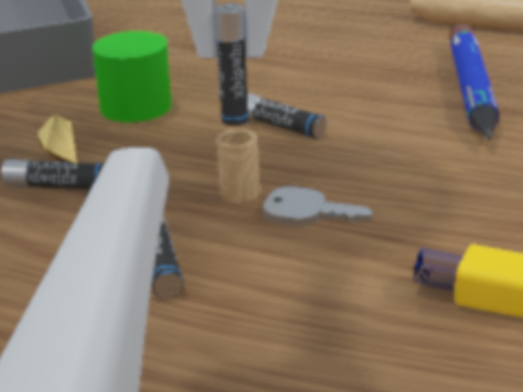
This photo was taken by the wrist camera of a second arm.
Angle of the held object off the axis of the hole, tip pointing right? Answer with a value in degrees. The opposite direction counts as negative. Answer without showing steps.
0
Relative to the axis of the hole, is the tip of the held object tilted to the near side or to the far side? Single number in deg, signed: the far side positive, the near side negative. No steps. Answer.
0
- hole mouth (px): [236, 138]
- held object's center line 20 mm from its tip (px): [232, 71]
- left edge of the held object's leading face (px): [221, 122]
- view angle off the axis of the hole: 64°
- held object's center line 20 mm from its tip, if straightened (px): [232, 71]
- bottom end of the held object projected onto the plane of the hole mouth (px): [236, 138]
